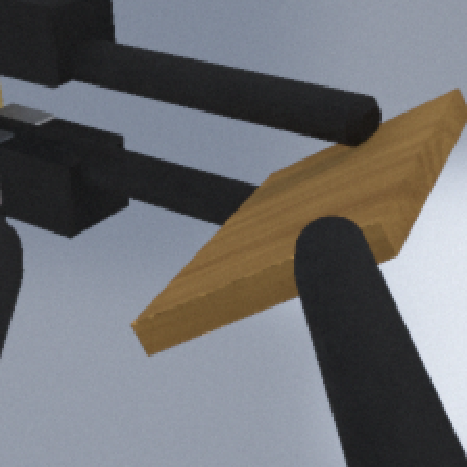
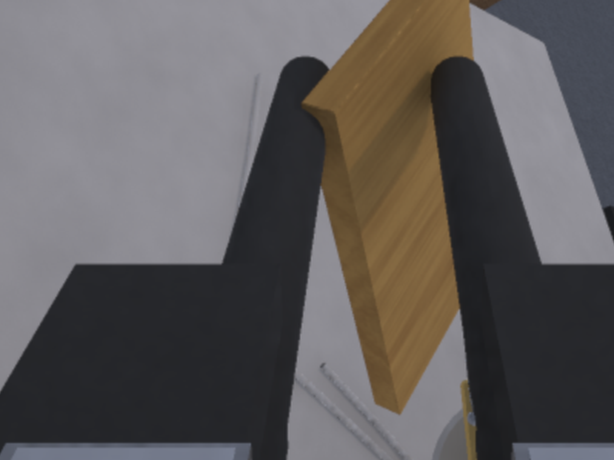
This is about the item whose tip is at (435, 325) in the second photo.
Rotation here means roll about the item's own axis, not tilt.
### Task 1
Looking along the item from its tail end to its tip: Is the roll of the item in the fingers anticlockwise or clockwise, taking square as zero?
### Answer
Clockwise
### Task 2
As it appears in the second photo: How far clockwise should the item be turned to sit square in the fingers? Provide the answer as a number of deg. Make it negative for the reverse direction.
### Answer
-29
